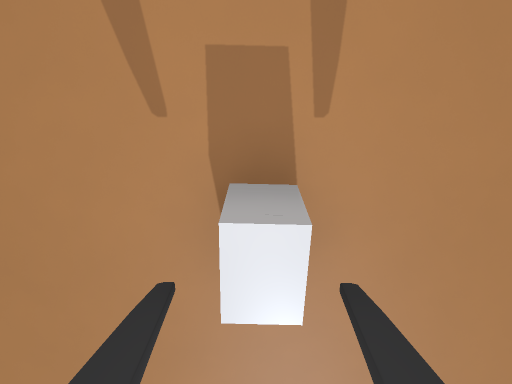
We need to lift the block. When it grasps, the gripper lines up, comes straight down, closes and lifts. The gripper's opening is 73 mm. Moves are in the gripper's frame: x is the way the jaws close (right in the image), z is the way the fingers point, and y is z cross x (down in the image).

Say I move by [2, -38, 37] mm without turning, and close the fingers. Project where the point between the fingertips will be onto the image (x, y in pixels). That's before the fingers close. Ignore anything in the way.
[261, 179]

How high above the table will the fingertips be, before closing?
14 mm

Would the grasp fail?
Yes

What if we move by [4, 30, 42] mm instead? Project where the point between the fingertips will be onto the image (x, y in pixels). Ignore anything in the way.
[263, 283]

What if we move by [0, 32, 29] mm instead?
[257, 299]
